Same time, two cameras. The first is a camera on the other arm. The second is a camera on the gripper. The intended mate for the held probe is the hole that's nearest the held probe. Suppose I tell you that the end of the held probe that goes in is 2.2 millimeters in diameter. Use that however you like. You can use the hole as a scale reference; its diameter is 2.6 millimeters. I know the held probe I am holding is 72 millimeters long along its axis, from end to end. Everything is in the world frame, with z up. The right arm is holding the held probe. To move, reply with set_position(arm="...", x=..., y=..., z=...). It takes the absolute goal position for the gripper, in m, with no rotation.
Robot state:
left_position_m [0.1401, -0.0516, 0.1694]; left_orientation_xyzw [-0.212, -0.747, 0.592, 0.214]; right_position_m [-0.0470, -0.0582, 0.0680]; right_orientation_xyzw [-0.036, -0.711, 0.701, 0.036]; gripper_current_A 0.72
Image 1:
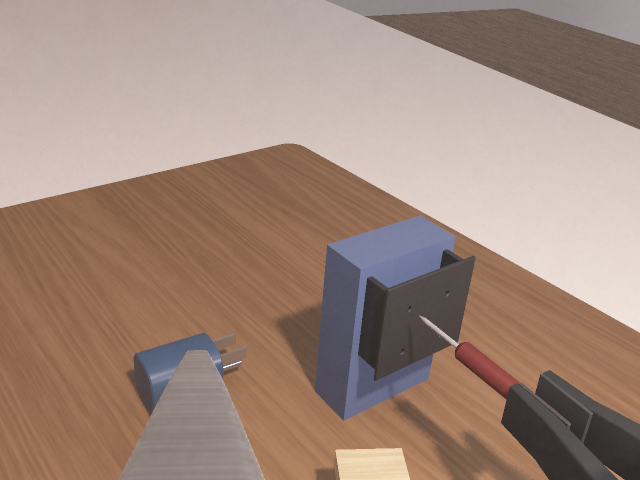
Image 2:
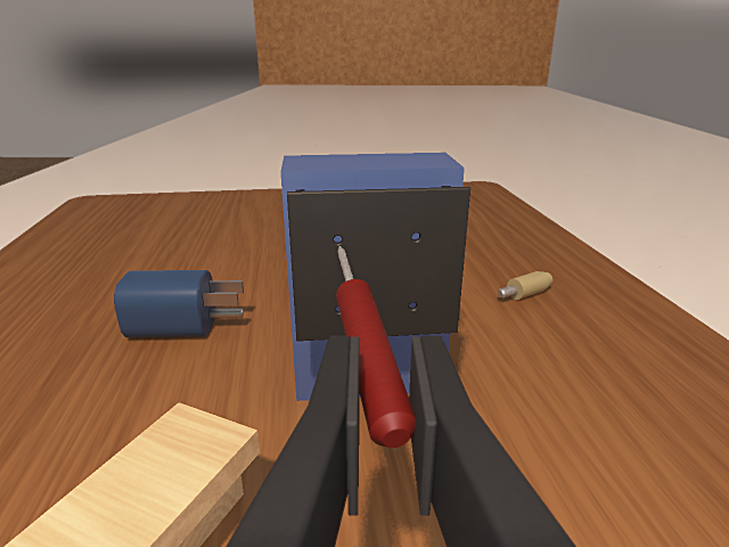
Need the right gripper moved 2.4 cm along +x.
set_position(arm="right", x=-0.0230, y=-0.0582, z=0.0680)
